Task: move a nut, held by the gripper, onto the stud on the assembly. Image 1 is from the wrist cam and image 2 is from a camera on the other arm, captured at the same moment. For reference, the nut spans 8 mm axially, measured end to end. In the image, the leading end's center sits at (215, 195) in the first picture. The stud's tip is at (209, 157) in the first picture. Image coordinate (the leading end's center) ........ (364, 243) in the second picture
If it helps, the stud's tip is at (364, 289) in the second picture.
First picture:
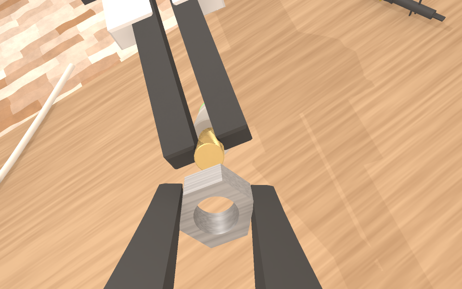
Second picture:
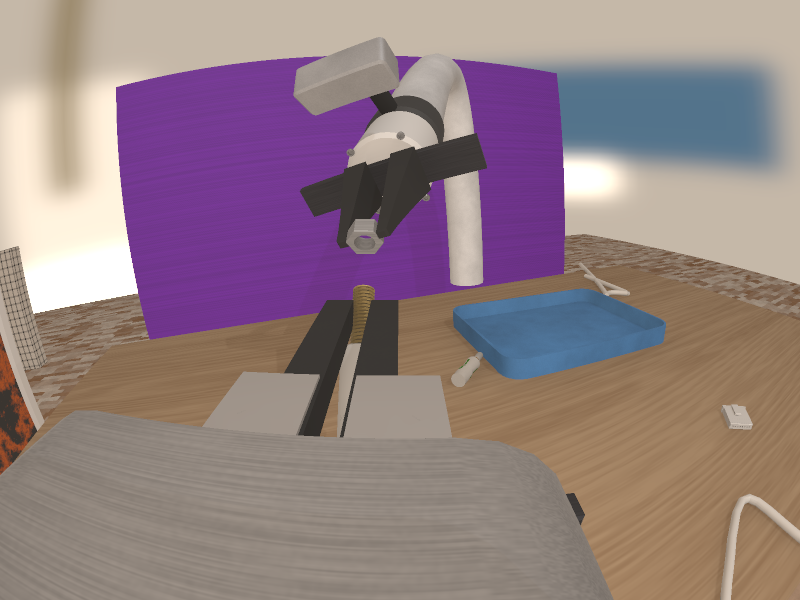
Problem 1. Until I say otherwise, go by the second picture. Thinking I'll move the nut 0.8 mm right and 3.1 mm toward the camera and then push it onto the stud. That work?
Not yet. Swing the nut's back end 2.7 degrees left and 10.8 degrees toward the camera, pivoting on its leading end. Then make that move, and push it straight on.
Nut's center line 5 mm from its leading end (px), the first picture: (215, 207)
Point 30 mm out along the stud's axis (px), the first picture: (205, 191)
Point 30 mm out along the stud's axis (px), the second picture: (366, 234)
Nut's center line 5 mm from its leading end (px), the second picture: (365, 235)
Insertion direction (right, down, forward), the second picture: [0.00, 0.90, -0.43]
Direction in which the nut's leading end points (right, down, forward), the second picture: [-0.03, 0.80, -0.60]
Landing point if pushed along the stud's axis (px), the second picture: (362, 292)
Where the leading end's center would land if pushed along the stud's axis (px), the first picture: (216, 164)
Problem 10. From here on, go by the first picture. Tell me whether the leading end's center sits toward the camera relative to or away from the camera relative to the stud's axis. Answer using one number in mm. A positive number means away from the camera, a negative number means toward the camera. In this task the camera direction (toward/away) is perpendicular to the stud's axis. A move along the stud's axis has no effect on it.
2.2
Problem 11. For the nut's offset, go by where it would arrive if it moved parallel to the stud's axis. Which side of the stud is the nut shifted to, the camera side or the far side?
The far side, 2.2 mm.
